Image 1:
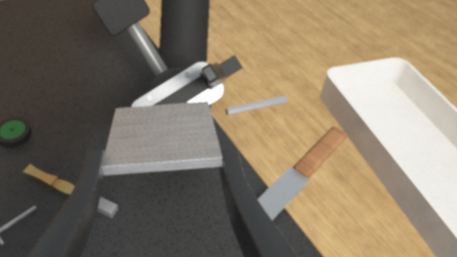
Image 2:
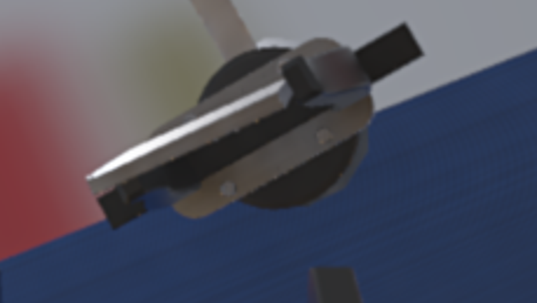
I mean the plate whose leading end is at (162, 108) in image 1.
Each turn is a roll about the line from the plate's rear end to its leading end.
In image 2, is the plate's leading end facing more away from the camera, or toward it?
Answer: Toward

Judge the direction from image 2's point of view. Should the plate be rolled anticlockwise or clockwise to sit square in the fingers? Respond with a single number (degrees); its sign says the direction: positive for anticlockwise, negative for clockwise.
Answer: 4.9

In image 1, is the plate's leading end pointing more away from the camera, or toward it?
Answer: Away
